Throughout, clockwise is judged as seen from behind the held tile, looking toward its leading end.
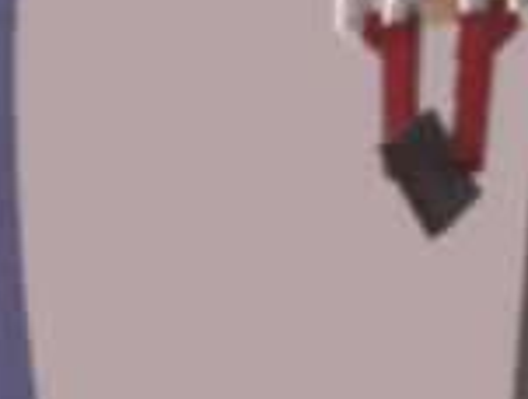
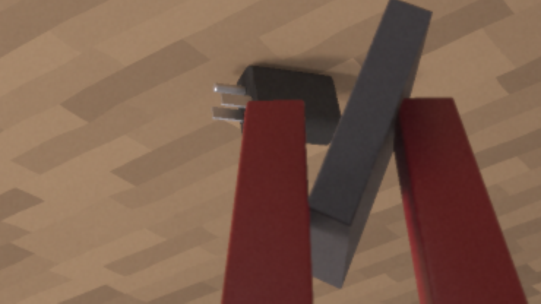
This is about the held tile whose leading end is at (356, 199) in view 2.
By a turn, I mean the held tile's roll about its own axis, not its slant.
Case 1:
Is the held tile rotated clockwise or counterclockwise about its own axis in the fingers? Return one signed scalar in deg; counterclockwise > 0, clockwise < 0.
-24
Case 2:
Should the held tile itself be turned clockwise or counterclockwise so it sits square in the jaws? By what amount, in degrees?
24° counterclockwise
